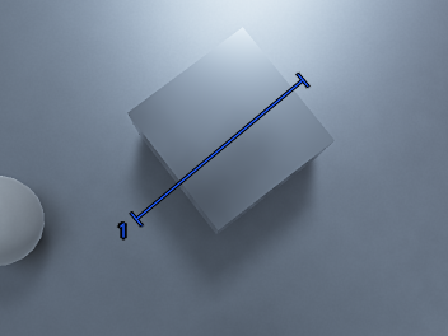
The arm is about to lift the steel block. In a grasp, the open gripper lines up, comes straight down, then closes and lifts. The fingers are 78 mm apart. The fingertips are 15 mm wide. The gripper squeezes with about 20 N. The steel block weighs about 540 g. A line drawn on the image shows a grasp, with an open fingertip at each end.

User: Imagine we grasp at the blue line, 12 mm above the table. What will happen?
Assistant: It's held firmly, and lifts cleanly.
